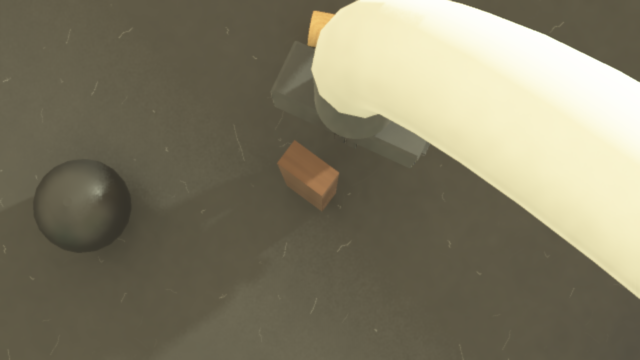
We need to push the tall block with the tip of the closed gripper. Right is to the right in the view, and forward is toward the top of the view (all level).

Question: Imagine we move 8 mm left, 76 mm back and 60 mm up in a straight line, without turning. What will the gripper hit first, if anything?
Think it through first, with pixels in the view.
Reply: Path of the gripper's tip: (349, 132) to (341, 231)
Height above the table: 16 mm to 76 mm
After 27 mm, the body of the gripper hits the tall block at (294, 140).
Answer: The tall block
